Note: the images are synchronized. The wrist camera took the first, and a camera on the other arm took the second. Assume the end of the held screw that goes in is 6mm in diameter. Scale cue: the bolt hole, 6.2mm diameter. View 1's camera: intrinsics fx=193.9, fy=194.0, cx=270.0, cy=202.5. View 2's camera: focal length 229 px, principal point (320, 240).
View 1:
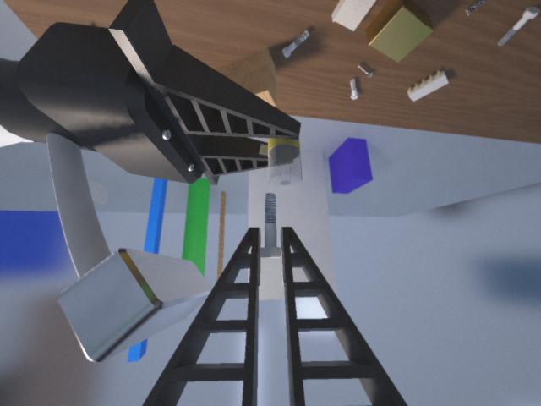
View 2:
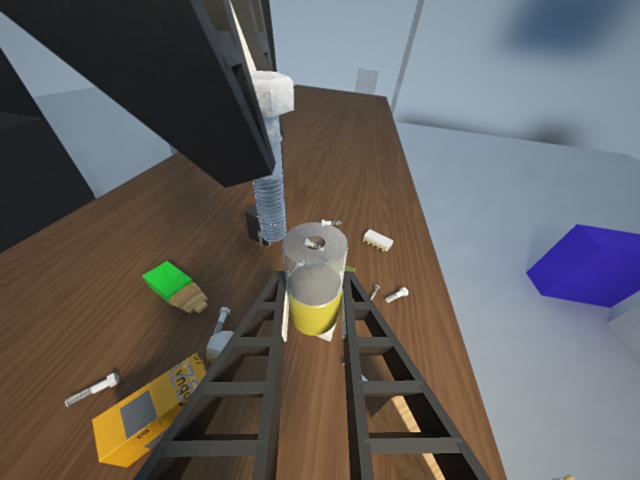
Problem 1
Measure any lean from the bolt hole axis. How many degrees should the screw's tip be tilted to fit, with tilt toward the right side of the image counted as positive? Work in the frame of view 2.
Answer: 2°
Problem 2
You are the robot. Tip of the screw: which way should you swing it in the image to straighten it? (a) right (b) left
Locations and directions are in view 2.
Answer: a
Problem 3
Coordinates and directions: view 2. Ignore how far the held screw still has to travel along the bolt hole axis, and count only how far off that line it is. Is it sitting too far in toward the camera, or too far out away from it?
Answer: Too far in toward the camera
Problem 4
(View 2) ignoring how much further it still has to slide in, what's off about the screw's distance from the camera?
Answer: it's too close
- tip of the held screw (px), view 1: (270, 194)
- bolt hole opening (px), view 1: (285, 182)
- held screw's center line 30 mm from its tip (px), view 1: (270, 255)
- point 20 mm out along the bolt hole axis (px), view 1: (287, 216)
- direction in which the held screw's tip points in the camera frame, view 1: [-0.01, -0.95, 0.31]
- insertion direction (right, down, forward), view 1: [-0.02, -0.94, 0.33]
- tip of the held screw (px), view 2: (274, 233)
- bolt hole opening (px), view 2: (314, 242)
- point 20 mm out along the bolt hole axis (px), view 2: (315, 181)
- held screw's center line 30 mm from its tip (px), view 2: (256, 81)
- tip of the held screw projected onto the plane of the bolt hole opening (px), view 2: (278, 265)
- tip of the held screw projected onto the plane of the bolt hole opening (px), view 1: (269, 175)
